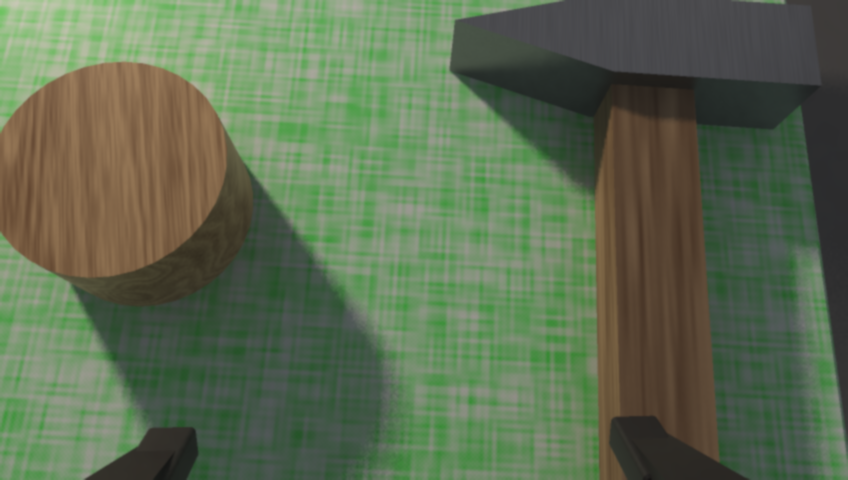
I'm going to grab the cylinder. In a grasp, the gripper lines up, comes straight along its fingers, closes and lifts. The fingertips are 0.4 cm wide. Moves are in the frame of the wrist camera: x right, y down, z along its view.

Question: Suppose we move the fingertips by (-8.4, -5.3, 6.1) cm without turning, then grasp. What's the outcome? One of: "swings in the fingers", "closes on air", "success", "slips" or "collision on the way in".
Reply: success

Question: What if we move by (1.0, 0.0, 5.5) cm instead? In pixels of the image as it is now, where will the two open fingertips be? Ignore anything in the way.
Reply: (296, 384) and (591, 377)

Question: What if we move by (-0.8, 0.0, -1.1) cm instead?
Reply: (136, 457) and (583, 446)

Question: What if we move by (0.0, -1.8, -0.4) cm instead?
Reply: (190, 354) and (615, 345)

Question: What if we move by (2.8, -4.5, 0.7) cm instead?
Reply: (338, 220) and (727, 214)

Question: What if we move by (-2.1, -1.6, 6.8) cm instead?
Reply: (203, 320) and (480, 315)

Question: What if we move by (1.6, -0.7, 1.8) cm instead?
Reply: (295, 387) and (657, 379)
